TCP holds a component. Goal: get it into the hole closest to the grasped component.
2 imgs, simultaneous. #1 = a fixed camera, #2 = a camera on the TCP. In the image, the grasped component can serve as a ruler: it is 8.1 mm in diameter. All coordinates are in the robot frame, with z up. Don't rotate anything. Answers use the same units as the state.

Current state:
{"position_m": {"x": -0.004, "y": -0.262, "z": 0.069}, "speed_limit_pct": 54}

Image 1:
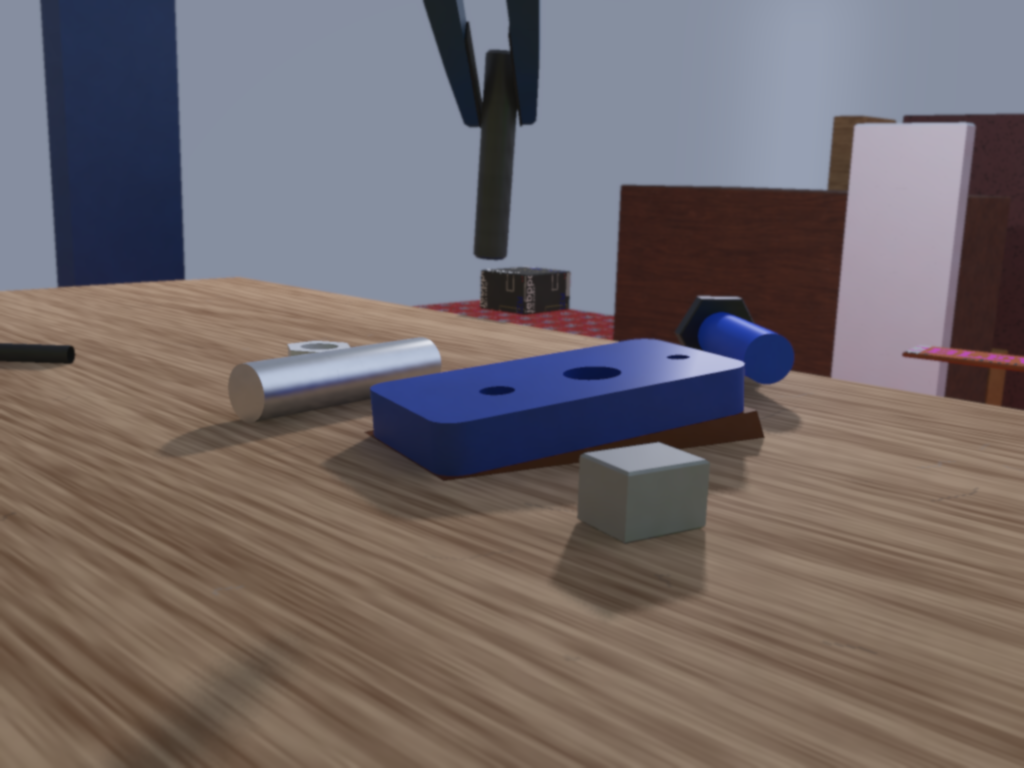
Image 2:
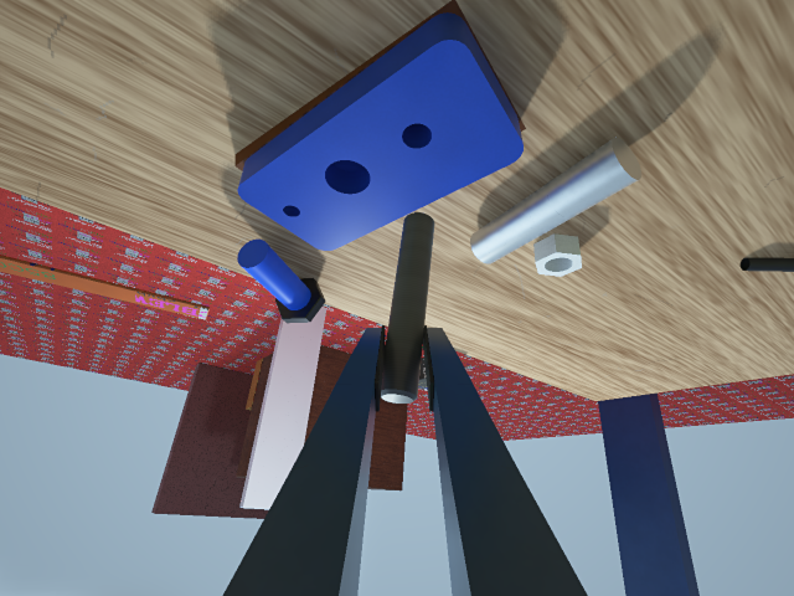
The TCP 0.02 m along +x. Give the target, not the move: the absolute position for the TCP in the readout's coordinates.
{"x": 0.016, "y": -0.262, "z": 0.069}
